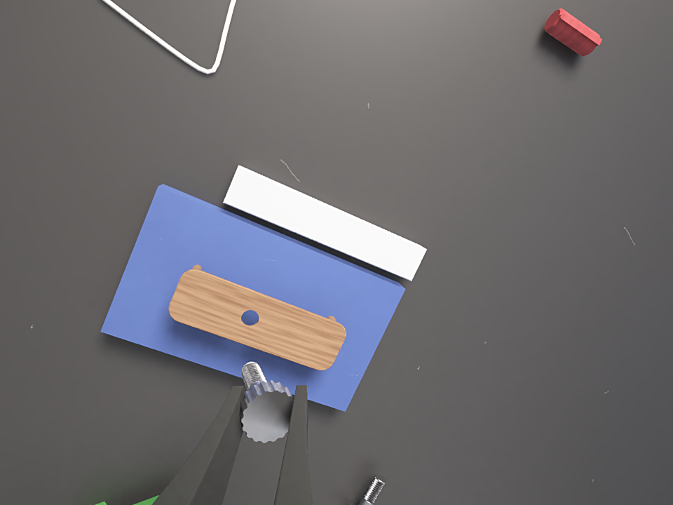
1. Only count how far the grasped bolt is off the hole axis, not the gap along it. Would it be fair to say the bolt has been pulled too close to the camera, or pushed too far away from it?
pushed
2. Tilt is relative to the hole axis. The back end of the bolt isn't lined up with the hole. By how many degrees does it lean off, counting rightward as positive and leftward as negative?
+11°
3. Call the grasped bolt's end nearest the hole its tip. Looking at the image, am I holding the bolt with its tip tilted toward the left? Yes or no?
Yes
